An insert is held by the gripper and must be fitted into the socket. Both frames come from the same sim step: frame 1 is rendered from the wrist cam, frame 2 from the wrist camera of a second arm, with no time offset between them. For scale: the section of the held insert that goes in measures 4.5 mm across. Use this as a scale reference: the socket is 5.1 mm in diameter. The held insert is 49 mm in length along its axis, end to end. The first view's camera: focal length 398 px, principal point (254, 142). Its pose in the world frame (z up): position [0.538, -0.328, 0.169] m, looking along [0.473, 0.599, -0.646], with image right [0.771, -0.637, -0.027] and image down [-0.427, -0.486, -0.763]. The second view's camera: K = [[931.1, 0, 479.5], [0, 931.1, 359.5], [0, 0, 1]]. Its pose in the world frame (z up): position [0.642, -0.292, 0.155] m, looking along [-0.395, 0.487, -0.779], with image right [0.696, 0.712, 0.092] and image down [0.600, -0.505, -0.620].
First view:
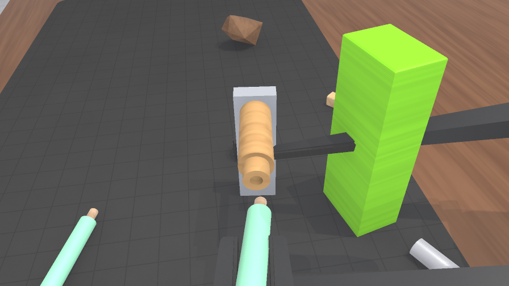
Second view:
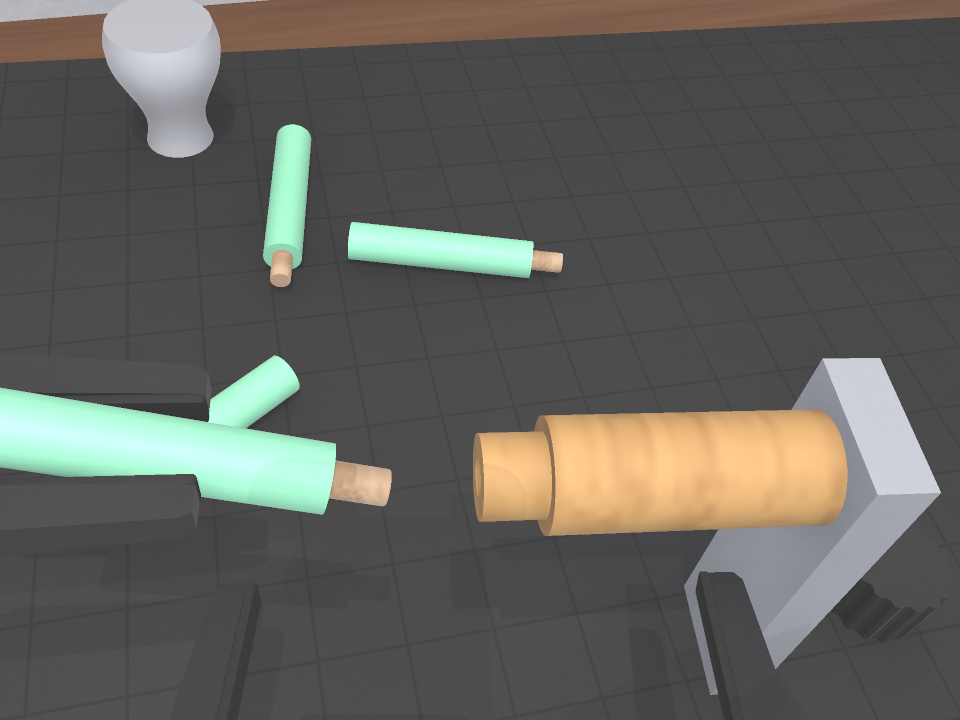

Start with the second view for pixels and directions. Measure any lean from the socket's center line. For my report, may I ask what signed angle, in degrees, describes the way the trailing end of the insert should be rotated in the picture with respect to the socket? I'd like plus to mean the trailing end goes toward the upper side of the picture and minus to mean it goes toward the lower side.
-11°
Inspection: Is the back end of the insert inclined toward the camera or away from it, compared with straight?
The back end is inclined 8° toward the camera.
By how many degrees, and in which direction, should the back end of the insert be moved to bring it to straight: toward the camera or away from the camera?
8°, away from the camera
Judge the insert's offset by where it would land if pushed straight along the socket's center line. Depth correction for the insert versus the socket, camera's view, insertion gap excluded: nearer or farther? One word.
farther
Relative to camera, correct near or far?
Far
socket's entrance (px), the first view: (256, 180)
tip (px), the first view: (260, 201)
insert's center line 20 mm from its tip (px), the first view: (256, 238)
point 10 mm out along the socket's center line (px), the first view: (256, 200)
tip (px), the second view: (387, 487)
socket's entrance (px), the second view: (478, 477)
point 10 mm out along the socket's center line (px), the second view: (396, 479)
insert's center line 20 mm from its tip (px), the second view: (217, 461)
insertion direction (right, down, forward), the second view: [0.99, -0.01, 0.13]
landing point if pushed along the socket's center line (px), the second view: (479, 485)
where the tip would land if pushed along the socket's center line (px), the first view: (260, 179)
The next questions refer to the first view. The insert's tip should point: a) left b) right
a
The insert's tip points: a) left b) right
b
